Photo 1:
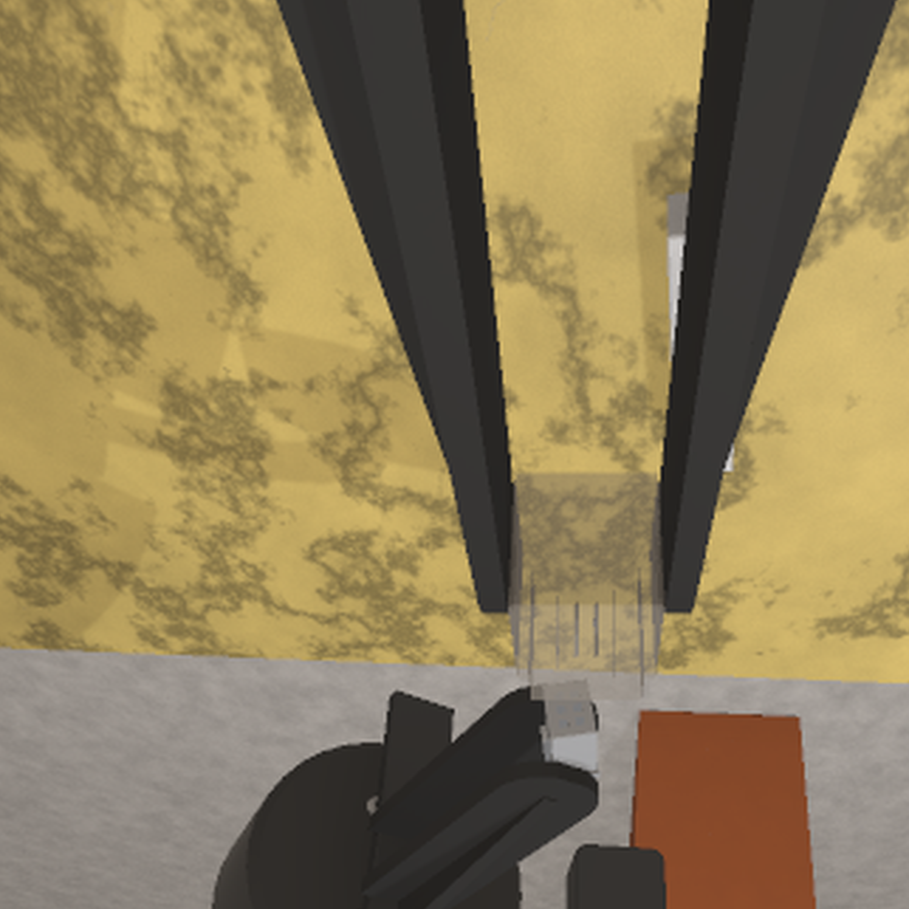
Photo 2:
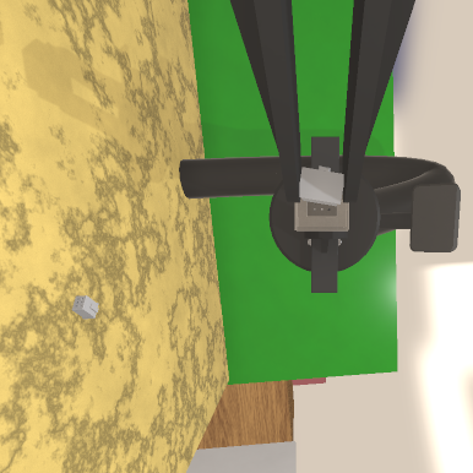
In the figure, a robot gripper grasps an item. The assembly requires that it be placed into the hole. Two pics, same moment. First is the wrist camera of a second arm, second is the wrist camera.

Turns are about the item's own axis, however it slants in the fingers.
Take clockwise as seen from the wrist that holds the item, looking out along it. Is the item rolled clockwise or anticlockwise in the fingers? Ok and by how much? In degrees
clockwise, 9.1°
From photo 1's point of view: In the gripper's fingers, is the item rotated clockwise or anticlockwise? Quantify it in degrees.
anticlockwise, 9.1°
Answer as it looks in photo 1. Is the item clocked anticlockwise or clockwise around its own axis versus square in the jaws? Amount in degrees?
anticlockwise, 9.1°
